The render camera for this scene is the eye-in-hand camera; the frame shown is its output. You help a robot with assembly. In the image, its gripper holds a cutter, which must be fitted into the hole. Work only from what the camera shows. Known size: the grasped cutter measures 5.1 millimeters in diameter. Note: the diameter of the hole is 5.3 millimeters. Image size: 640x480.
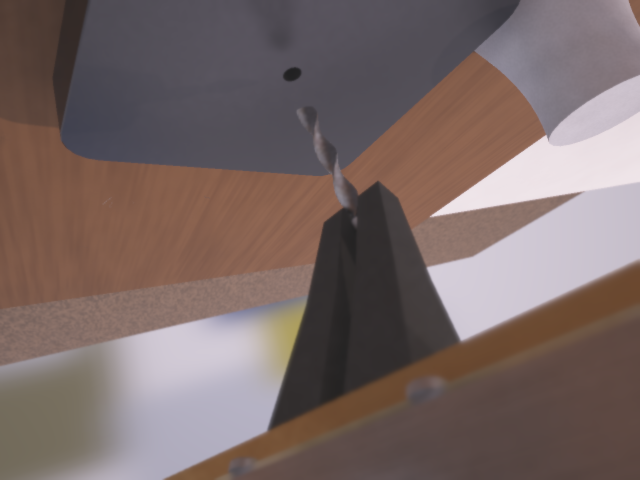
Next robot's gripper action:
Tilt the cutter's back end 5.2° to the left and 2.2° further from the camera, pivoting on its leading end. Then push it straight in.
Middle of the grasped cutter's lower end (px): (305, 109)
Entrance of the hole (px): (292, 74)
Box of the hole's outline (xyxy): [283, 67, 301, 81]
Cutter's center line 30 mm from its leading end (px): (351, 203)
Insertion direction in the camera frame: [-0.30, -0.90, 0.31]
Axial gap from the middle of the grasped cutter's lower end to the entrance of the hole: 11.9 mm
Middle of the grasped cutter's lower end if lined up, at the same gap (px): (305, 109)
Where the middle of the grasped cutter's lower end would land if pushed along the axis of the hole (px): (292, 74)
